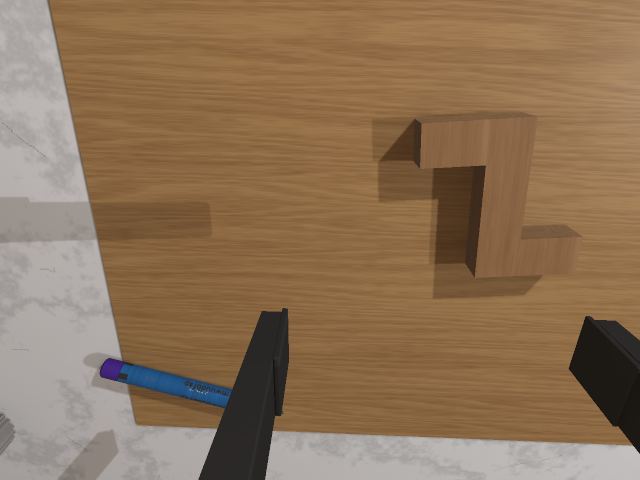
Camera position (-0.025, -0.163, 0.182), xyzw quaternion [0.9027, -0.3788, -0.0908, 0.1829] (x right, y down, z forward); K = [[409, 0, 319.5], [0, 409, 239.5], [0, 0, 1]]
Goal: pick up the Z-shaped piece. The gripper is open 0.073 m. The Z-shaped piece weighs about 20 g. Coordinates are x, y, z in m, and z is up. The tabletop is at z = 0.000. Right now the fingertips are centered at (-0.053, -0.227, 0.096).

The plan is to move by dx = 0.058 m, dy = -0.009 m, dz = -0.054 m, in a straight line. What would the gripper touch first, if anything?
Nothing

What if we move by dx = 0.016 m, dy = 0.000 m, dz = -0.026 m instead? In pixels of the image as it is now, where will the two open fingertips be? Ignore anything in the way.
(332, 251) and (576, 257)

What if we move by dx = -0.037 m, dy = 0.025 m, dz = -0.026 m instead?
(162, 307) and (387, 313)

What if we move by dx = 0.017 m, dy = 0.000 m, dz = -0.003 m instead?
(335, 288) and (630, 295)
